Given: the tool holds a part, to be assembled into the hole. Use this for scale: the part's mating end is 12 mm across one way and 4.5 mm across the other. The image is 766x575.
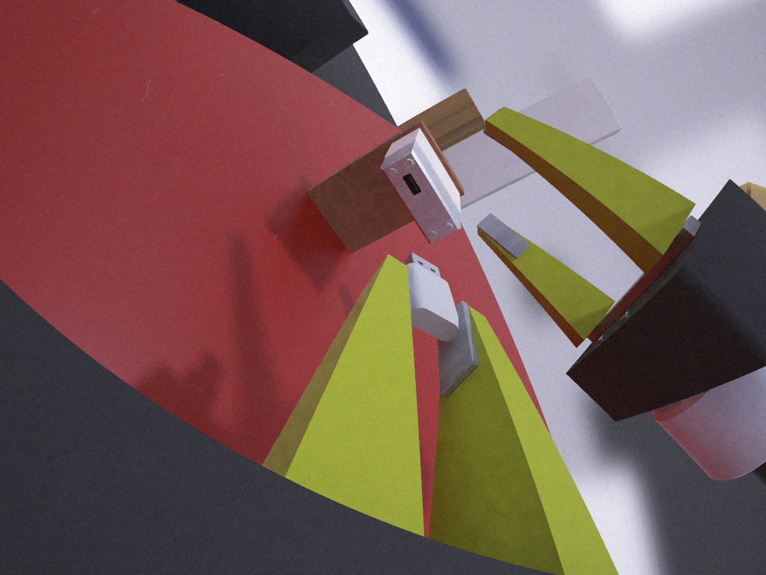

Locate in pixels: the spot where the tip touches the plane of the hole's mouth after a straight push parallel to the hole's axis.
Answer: [430, 185]
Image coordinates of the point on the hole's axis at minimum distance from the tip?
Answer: [392, 261]
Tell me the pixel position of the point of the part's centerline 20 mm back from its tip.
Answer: [427, 291]
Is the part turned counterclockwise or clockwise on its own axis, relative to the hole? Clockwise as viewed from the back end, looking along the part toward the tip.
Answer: Counterclockwise
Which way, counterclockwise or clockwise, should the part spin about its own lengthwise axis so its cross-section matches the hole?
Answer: Clockwise
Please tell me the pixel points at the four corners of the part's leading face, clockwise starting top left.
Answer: [411, 251], [438, 267], [431, 277], [404, 261]
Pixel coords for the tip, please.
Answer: [421, 264]
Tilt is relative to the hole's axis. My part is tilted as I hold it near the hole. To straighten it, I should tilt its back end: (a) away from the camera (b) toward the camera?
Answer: a
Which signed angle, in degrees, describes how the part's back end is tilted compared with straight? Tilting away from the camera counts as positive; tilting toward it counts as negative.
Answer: -5°
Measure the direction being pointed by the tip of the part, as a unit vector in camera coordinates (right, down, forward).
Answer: [-0.01, -0.48, 0.87]
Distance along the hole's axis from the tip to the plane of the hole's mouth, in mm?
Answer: 89.7 mm
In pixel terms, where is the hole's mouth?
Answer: [412, 184]
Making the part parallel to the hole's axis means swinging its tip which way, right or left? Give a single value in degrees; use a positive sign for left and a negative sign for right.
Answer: -8
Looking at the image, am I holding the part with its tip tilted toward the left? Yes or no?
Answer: Yes
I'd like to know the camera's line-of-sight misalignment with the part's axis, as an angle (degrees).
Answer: 26
